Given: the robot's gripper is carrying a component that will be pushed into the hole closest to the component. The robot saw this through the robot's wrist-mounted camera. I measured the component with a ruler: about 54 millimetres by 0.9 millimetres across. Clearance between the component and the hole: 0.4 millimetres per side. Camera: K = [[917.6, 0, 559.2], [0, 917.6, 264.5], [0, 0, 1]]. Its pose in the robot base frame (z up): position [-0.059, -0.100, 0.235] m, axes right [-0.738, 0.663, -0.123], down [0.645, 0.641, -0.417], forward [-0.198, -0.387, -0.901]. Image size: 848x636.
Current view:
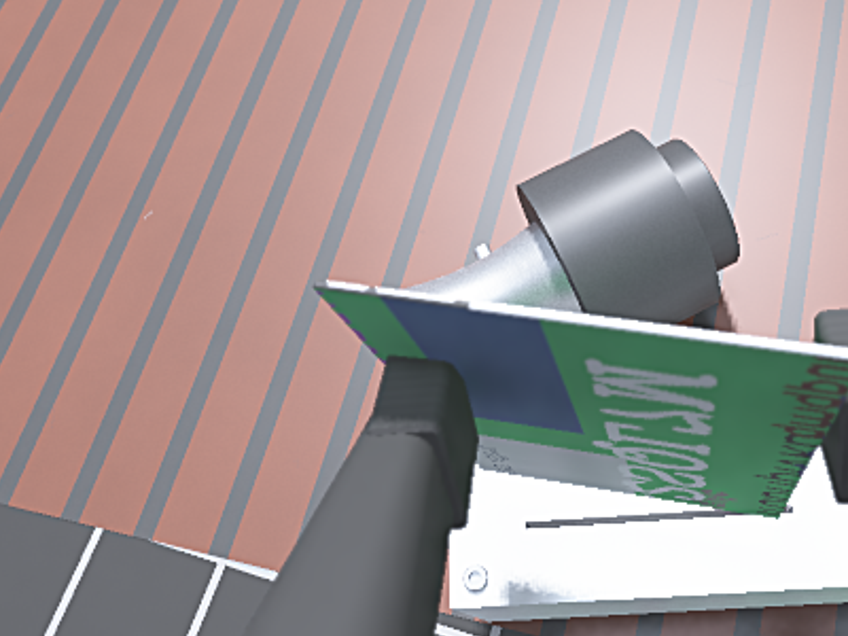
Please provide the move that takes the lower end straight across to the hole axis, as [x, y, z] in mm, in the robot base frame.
[-3.5, 3.4, 0.0]
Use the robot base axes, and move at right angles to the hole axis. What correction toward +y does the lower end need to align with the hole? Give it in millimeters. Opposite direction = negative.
3.4
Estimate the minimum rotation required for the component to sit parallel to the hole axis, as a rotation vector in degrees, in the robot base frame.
[0, 0, 0]
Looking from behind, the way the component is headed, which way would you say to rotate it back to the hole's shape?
Counterclockwise.
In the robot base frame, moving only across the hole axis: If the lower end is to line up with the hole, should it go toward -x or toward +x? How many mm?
3.5 mm -x
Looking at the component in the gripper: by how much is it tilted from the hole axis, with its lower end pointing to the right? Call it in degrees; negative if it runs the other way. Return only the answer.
0.0
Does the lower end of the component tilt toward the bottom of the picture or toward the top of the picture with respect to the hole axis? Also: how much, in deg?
0.0°
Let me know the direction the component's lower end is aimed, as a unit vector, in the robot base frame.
[0.00, 0.00, -1.00]
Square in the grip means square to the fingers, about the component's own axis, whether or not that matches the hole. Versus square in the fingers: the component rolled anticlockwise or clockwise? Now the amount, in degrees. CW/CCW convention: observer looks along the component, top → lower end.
13.1° clockwise
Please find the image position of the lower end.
(626, 491)
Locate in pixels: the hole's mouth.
(657, 517)
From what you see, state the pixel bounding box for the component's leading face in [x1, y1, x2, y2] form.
[488, 466, 771, 518]
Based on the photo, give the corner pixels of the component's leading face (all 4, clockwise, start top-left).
(489, 466), (771, 513), (770, 518), (488, 471)
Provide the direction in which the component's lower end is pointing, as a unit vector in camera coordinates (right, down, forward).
[0.12, 0.42, 0.90]
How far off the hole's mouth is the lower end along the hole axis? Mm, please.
Unclear from nearly end-on: roughly 23 to 44 mm. A side view would help.
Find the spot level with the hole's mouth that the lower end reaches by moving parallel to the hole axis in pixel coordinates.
(633, 516)
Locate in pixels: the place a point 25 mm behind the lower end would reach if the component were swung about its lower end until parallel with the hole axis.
(616, 460)
